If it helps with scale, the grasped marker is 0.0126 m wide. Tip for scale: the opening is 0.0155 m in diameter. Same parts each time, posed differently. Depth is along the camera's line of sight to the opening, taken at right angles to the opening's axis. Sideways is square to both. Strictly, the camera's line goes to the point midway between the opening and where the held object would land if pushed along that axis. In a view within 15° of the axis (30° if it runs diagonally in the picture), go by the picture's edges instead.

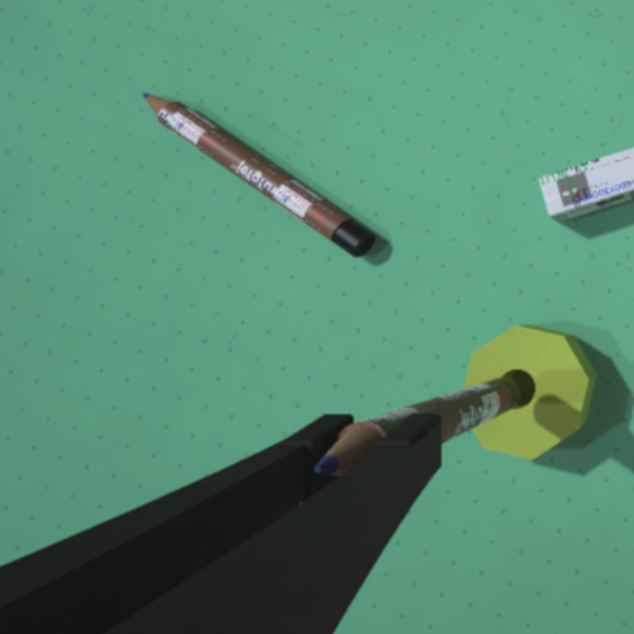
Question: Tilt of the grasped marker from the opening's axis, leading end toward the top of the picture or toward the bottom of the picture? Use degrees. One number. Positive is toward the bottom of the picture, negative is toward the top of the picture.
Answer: 0.0

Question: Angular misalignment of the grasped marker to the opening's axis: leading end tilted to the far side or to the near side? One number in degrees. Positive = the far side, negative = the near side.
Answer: 0.0

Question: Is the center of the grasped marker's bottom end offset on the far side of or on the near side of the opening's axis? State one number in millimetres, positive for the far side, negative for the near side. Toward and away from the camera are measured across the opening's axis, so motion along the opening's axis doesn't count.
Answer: 0

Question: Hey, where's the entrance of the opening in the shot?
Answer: x=516, y=389

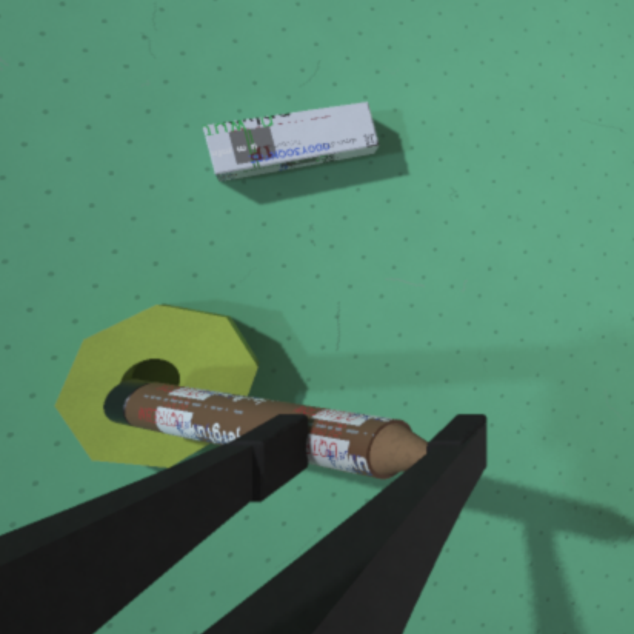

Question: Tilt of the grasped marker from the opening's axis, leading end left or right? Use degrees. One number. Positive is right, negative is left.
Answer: -32.3

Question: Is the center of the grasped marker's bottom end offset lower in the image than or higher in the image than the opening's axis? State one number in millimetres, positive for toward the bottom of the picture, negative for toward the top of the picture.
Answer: 3

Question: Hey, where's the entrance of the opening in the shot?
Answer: x=150, y=383

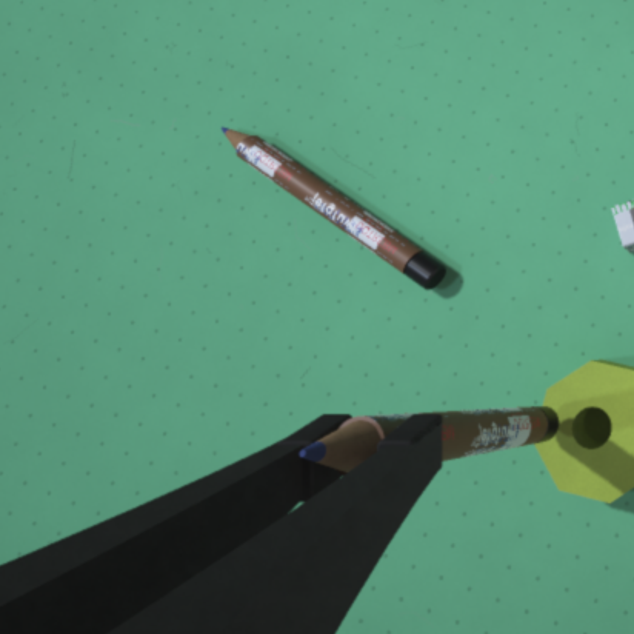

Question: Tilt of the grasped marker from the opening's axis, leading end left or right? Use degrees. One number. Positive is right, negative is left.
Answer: 5.1

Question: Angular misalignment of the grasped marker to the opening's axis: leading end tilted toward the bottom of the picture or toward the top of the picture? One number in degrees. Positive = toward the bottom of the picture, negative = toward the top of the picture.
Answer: 3.6

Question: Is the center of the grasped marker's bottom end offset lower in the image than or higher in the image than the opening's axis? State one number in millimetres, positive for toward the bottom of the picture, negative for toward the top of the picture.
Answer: -3

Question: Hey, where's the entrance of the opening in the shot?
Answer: x=591, y=427

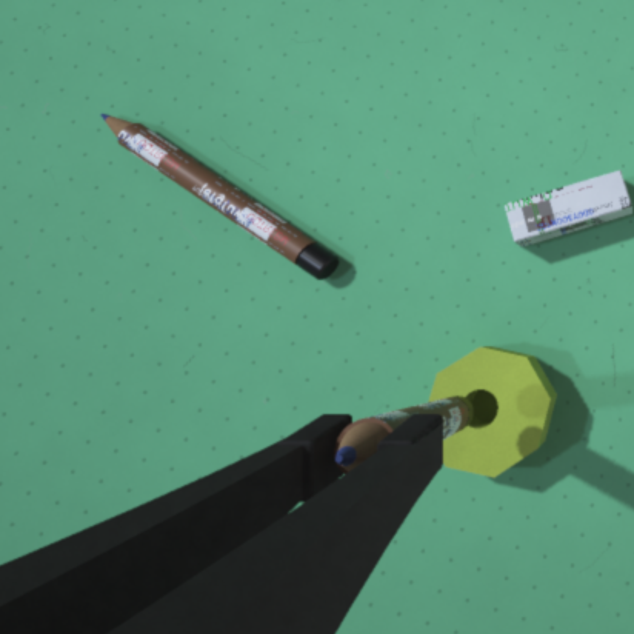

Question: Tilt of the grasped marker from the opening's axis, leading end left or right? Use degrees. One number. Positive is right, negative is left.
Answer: -4.8

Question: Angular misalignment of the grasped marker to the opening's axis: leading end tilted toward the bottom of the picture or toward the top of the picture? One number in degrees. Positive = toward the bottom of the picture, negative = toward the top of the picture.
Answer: 2.0

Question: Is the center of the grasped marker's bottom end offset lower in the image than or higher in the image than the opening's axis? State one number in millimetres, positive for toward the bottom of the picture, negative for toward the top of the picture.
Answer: -1

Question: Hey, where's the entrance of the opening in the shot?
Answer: x=479, y=408

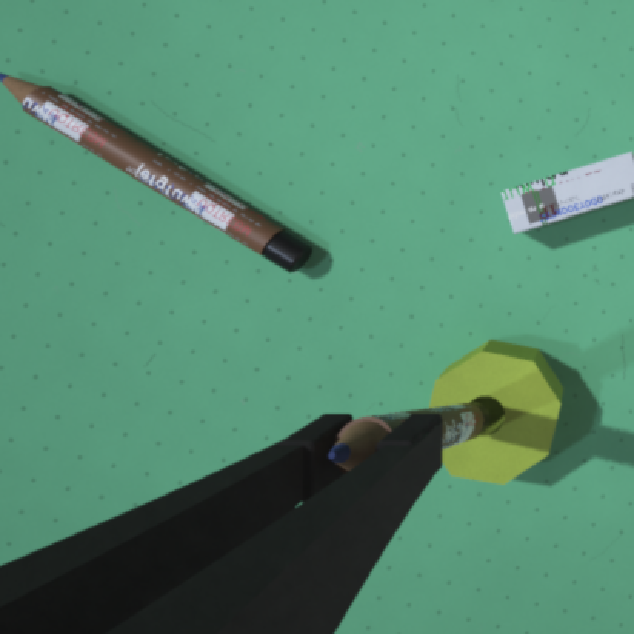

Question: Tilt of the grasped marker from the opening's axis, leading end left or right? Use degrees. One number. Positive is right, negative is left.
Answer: 8.9

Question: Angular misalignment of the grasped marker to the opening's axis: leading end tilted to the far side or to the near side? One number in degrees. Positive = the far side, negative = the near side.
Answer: 12.6

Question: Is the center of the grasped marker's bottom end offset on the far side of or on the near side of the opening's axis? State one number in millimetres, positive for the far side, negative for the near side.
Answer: -1

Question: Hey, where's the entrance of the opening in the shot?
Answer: x=484, y=416

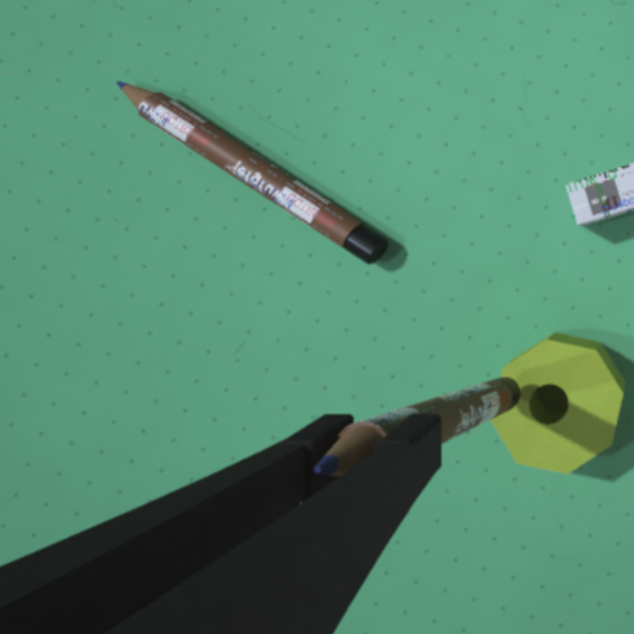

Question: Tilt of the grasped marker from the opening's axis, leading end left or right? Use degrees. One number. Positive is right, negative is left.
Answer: 3.8

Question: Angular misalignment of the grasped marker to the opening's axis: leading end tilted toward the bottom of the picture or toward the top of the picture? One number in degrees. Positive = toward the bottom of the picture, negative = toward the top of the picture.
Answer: 6.1

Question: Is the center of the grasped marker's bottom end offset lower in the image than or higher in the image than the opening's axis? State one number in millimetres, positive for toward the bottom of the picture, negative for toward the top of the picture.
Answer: -7

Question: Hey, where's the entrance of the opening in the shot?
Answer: x=548, y=404

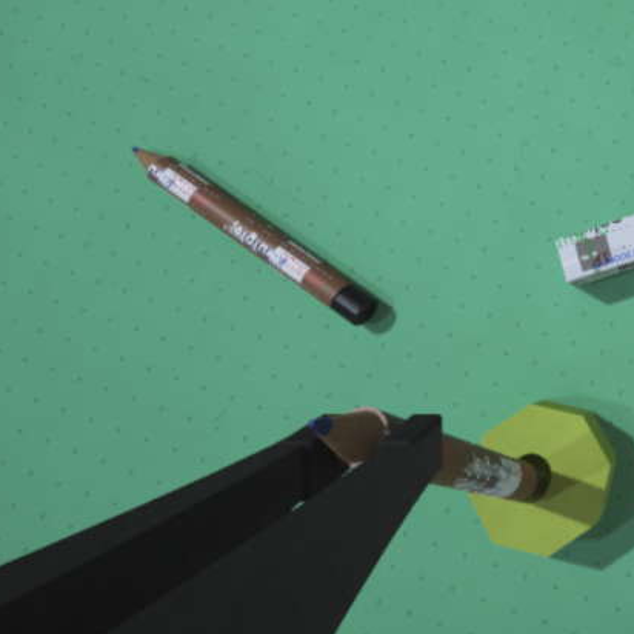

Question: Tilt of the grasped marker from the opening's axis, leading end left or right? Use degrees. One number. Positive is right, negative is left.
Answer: 7.3

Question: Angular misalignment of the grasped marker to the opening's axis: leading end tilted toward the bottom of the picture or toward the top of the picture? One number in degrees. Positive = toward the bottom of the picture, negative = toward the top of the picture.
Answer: 15.0

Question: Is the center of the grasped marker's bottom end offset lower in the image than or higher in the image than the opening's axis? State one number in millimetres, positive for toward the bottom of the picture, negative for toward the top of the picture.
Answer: 3

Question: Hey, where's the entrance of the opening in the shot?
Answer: x=530, y=476

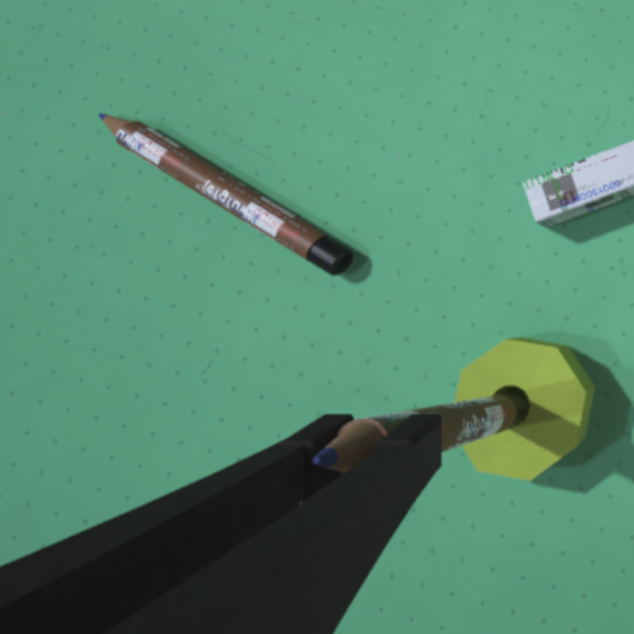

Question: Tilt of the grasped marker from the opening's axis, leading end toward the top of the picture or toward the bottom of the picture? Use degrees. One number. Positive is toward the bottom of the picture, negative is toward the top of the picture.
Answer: 3.6

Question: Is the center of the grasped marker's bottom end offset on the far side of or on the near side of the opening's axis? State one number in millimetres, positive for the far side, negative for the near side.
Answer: 0

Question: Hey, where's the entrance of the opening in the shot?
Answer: x=509, y=406
